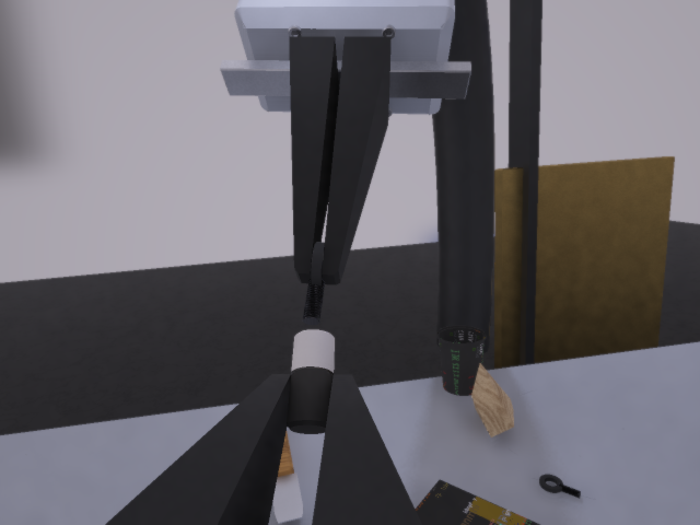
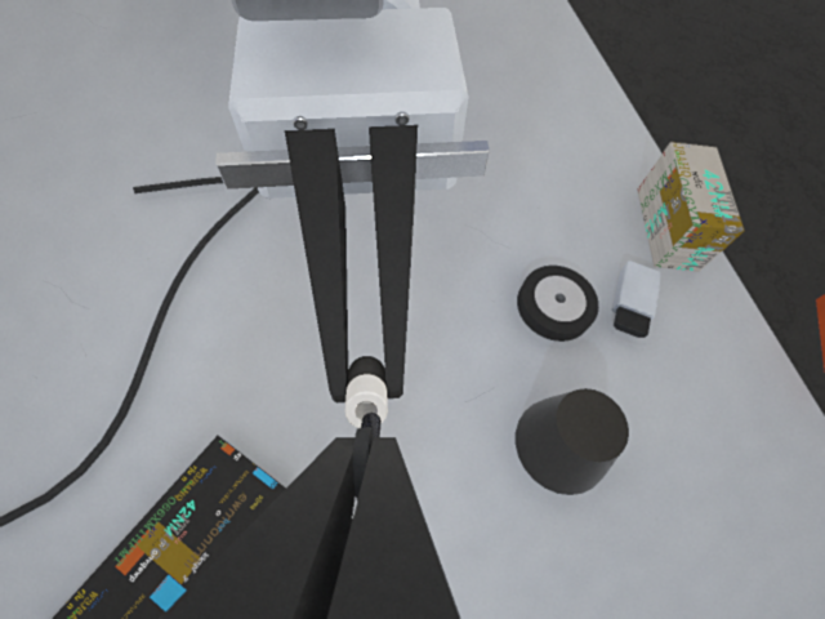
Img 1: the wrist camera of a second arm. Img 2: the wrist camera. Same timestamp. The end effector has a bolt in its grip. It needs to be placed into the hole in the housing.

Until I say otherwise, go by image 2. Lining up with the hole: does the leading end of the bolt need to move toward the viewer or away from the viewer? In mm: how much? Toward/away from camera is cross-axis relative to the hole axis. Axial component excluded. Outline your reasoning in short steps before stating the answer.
Image 2: leading end at [371, 420], hole at [366, 411]
Image 1: leading end at [311, 321], hole at [314, 337]
Let g be the gap along the axis, d the offset away from image 2's camera, and s the offset to the right in image 2
s ≈ 1.3 mm
In image 2 it looks 2.3 mm out along the axis: 0.49 g + 0.87 d - 0.01 s = 2.3
In image 1 it looks 4.4 mm out along the axis: 0.91 g - 0.4 d - 0.07 s = 4.4
Solving: g = 4.9 mm, d = -0.1 mm
So: away, 0.1 mm
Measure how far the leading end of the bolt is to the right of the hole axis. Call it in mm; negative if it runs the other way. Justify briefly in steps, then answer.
Leading end at [371, 420], hole at [366, 411]
Gap along the axis ≈ 4.8 mm
Pushed straight in, it lands at [371, 410]
Its miss has a component of 5.0 px to the right
Scale that way ≈ 3.91 px/mm
Offset = 5.0 / 3.91 = 1.3 mm
So: 1.3
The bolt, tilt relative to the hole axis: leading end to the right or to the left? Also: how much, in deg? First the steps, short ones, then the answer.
Leading end at [371, 420]
20 mm back along its center line: [364, 469]
If it were straight, that would be at [372, 470]
The difference has a component of 7.6 px to the left
At about 4.78 px/mm, that's 7.6 / 4.78 = 1.6 mm
Its tail end leans asin(1.6 / 20) = 5° that way, so its leading end points to the right
So: right, 5°
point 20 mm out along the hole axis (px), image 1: [318, 275]
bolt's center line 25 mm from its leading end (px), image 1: [322, 248]
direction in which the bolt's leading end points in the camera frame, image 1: [-0.09, 0.83, -0.55]
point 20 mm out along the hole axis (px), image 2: [366, 457]
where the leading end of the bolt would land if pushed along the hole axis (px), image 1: [309, 337]
